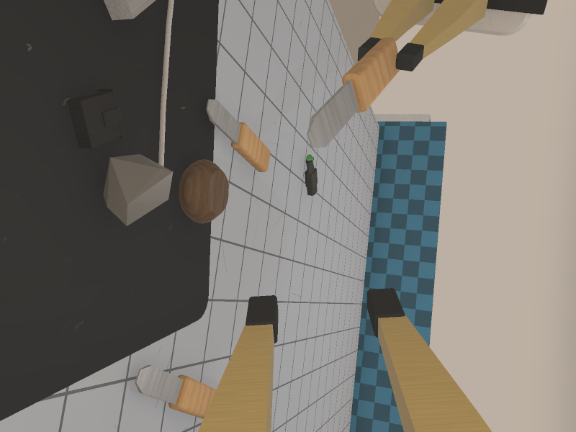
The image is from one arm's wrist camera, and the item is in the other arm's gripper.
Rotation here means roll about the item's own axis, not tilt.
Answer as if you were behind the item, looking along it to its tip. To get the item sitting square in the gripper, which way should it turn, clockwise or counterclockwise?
counterclockwise
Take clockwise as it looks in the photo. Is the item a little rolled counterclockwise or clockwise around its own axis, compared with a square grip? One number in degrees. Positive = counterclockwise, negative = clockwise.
20
